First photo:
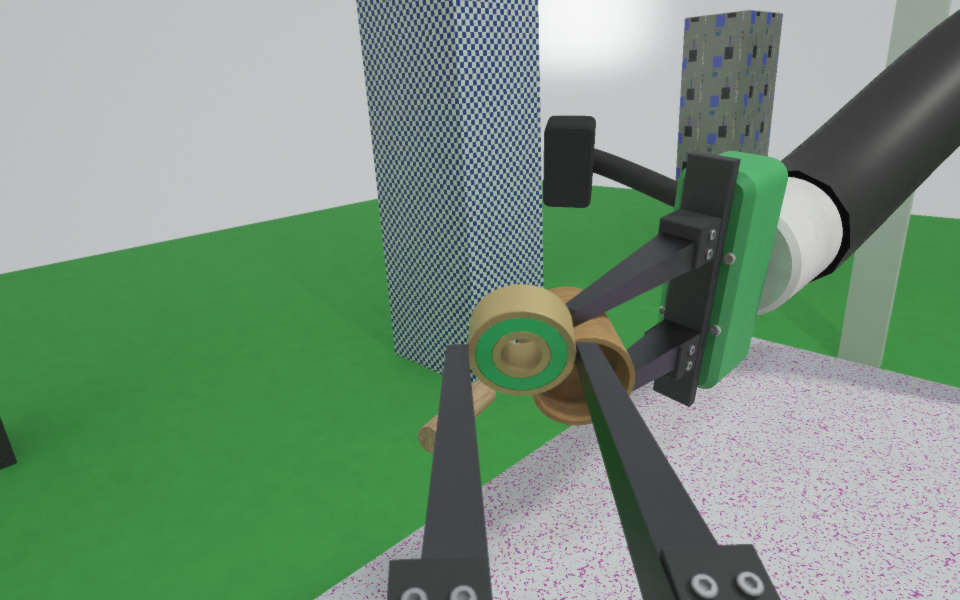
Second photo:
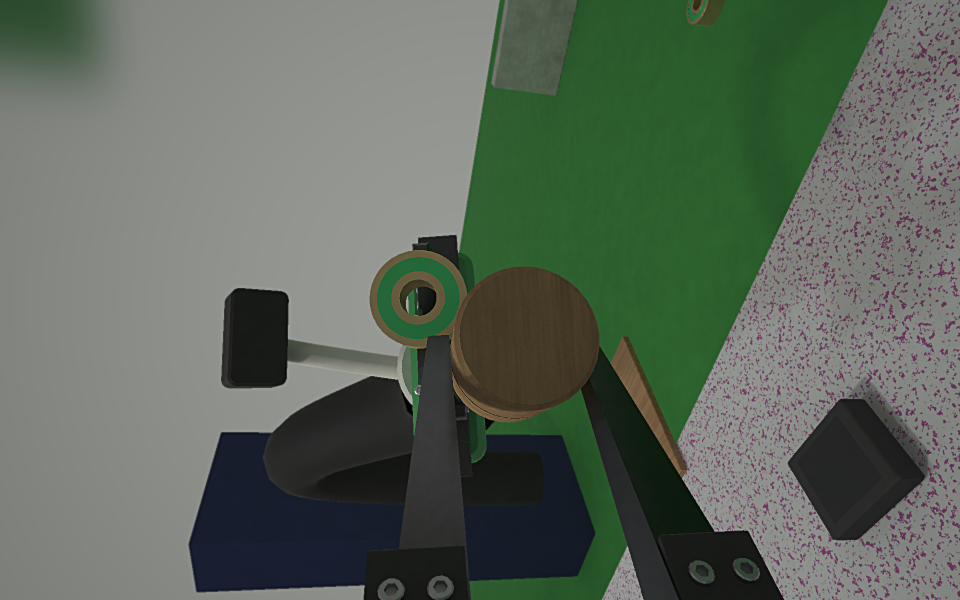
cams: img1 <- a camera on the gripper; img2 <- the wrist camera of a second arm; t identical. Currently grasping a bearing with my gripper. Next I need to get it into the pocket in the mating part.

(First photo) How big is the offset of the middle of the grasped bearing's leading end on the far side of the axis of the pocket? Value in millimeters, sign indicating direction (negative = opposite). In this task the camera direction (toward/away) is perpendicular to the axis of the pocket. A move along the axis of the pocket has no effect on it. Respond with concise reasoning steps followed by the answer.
The first photo: leading end at [520, 327], pocket at [583, 383]
The second photo: leading end at [418, 297], pocket at [506, 362]
Let g be the gap along the axis, d the offset away from the first photo's camera, and s the offset to the right in the first photo
s ≈ -13.0 mm
In the first photo it looks -21.6 mm out along the axis: 0.61 g + 0.79 d + 0.04 s = -21.6
In the second photo it looks -34.2 mm across the axis (right is positive): 0.92 d + 0.38 s = -34.2
Solving: g = 6.6 mm, d = -31.8 mm
=> -31.8
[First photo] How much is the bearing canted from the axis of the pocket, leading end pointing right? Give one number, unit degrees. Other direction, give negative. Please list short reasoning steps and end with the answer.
Leading end at [520, 327]
10 mm back along its center line: [521, 348]
If it were straight, that would be at [525, 345]
The difference has a component of 5.1 px left
At about 3.52 px/mm, that's 5.1 / 3.52 = 1.4 mm
Its rear end leans asin(1.4 / 10) = 8° that way, so its leading end points right
=> +8
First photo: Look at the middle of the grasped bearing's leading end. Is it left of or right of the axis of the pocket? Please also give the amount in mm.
13.0 mm left
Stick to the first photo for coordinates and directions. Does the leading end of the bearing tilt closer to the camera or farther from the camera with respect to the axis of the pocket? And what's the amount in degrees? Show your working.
If it were straight, the bearing would be seen about 31° from end-on
It's seen about 36° from end-on
Its rear end leans 36 - 31 = 5° farther from the camera, so its leading end points closer to the camera
=> 5° closer
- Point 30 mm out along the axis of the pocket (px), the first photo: [606, 443]
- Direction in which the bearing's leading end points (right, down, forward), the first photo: [0.05, -0.55, 0.83]
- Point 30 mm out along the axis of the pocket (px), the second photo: [495, 377]
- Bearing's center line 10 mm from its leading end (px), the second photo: [421, 302]
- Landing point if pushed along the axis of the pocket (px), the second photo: [417, 291]
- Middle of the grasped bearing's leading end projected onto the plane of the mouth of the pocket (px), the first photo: [517, 317]
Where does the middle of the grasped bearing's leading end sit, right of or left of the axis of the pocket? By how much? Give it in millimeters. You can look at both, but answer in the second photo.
26.8 mm left
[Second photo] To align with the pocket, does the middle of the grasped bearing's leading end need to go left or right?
Right
